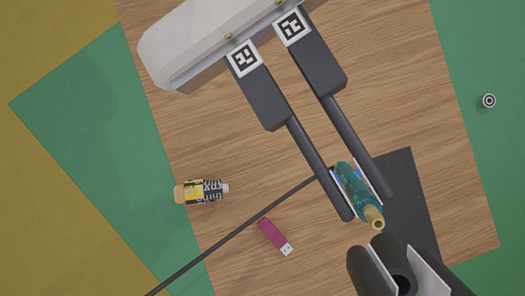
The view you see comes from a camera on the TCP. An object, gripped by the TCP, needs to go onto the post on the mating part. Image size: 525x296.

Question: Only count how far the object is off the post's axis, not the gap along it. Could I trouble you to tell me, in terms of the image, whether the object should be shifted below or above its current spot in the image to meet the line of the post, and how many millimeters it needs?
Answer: Above, 1.4 mm
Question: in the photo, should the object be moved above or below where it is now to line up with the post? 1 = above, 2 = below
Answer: 1
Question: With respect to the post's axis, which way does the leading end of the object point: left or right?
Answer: right
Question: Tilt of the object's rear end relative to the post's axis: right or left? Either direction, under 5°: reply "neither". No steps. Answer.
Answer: left
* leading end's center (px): (385, 246)
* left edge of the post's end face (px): (372, 224)
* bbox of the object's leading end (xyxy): [369, 232, 401, 260]
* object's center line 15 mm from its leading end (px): (391, 265)
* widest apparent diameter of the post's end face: 13 px
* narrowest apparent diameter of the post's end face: 12 px
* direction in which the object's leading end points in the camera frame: [0.22, -0.19, 0.96]
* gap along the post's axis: 21.2 mm
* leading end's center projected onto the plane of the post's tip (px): (373, 226)
